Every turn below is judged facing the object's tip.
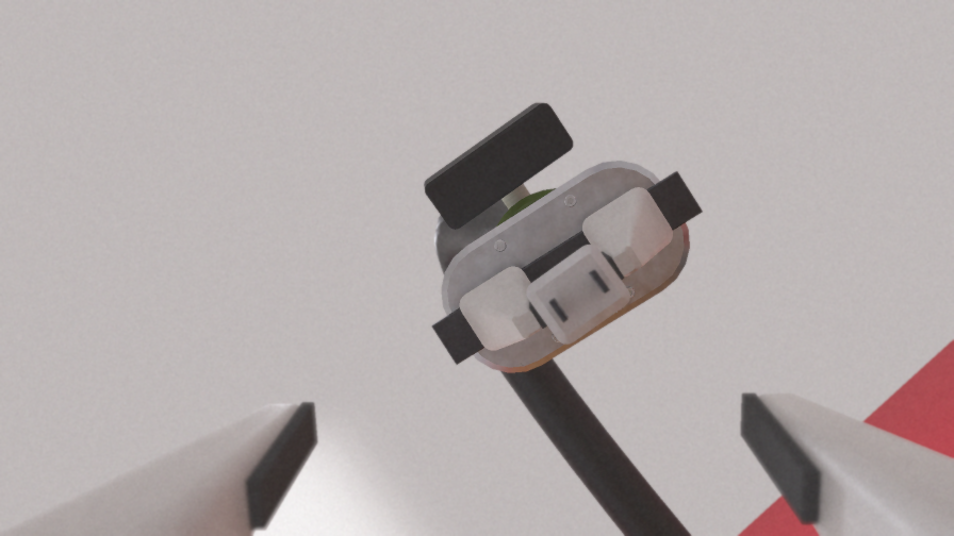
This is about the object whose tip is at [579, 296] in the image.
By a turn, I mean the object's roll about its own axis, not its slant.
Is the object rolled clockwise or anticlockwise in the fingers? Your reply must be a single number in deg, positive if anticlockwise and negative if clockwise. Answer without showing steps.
3
